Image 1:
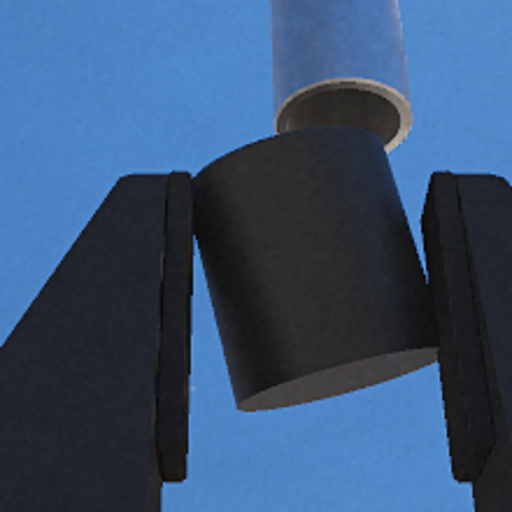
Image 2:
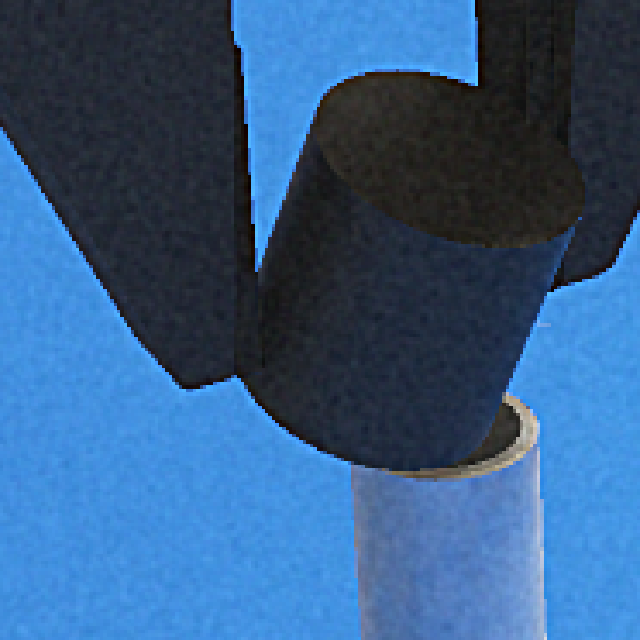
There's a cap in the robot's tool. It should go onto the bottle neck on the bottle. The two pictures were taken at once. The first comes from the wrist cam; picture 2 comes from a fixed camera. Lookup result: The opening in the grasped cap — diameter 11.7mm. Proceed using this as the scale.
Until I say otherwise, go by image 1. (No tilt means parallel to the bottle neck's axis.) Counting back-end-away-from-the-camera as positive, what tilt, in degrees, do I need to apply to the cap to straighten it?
-18 degrees
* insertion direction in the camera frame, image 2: [0.06, 0.91, 0.41]

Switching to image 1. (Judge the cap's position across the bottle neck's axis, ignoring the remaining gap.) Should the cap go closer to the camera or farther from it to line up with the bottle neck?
Farther
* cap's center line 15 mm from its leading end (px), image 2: (445, 168)
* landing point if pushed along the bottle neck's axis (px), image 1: (282, 123)
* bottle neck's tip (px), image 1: (343, 125)
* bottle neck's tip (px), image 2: (443, 427)
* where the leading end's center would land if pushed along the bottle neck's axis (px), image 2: (365, 447)
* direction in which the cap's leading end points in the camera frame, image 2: [-0.28, 0.80, 0.53]
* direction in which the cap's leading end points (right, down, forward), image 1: [-0.24, -0.89, 0.38]
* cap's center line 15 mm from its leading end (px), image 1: (339, 369)

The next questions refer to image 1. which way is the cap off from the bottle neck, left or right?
left
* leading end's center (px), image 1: (283, 167)
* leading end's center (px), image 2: (362, 381)

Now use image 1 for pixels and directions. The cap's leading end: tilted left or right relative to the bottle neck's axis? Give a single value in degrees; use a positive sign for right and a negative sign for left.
-12

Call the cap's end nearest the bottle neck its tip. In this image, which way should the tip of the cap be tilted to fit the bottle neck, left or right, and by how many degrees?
Right, 12 degrees
